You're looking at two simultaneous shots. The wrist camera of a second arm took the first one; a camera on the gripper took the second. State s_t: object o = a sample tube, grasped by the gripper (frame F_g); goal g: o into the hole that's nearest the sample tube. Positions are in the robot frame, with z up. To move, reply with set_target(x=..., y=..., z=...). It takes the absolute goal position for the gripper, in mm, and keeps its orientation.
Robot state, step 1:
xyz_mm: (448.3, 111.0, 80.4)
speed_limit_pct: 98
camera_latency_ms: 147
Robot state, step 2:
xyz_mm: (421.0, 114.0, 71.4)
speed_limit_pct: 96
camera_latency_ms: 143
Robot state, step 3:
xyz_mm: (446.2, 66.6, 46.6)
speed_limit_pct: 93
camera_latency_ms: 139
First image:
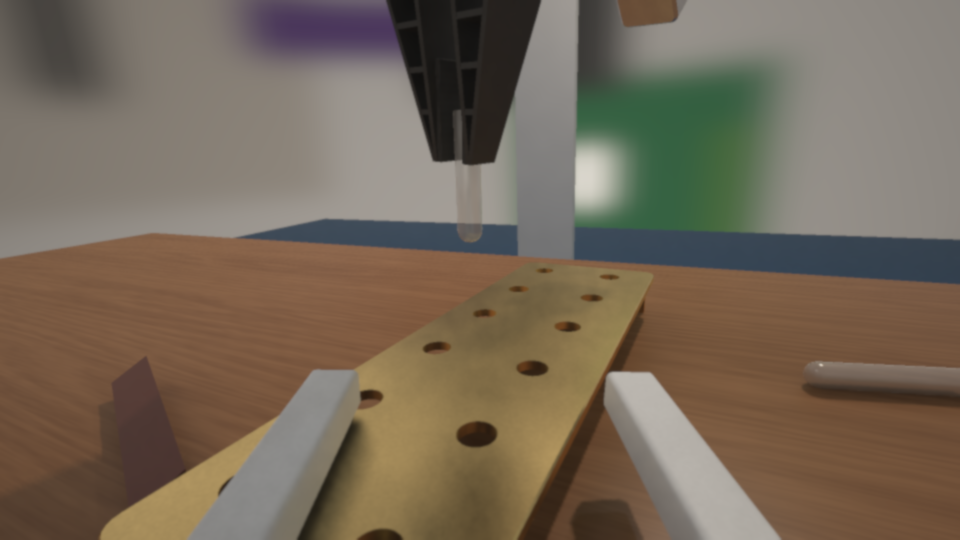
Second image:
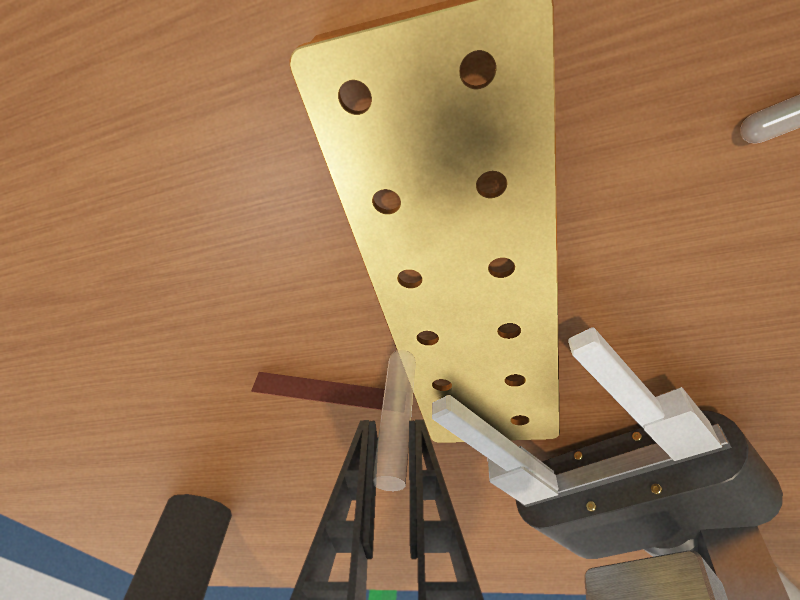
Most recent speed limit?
93%

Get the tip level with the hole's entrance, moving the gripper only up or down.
set_target(x=446.2, y=66.6, z=17.0)

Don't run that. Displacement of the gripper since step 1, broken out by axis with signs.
(-2.1, -44.4, -33.8)
